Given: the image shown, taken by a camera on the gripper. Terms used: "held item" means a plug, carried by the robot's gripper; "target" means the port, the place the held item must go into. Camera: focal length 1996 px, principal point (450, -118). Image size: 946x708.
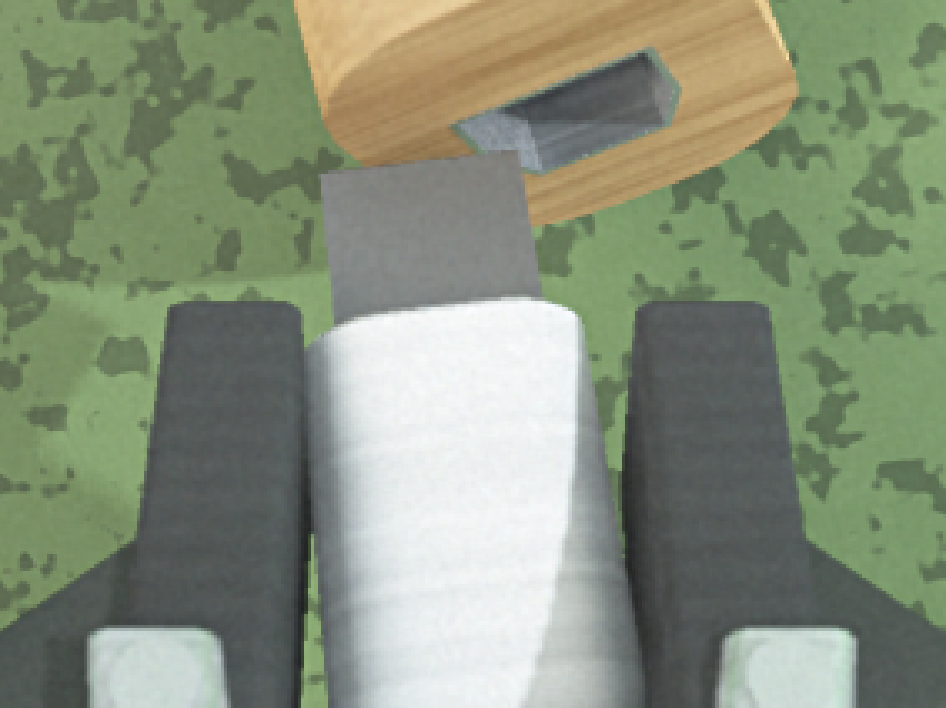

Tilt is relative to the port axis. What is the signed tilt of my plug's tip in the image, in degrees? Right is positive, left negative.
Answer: 6.6°
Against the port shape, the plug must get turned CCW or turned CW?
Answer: CCW
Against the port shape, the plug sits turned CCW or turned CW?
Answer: CW
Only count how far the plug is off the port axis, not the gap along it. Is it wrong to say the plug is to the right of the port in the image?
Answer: Yes
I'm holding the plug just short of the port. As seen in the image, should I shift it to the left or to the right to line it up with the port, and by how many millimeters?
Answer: To the right, 12.3 mm
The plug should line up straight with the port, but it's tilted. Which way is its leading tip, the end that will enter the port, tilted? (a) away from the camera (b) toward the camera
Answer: a
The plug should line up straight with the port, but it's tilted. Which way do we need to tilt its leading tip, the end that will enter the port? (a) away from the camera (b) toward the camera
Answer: b
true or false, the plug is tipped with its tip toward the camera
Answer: false
